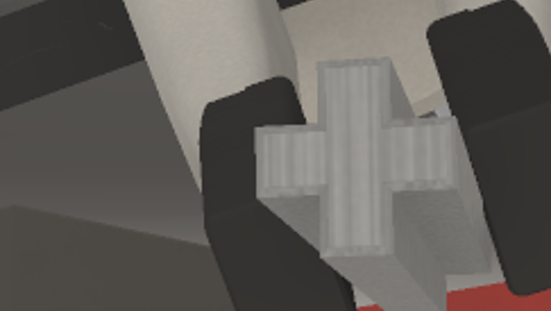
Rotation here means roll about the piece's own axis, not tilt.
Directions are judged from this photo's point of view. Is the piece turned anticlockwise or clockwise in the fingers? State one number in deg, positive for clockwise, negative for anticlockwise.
16

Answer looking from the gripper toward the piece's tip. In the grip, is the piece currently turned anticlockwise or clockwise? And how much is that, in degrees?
anticlockwise, 16 degrees

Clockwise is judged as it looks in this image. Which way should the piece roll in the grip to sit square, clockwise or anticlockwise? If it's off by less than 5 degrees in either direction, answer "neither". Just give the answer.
anticlockwise
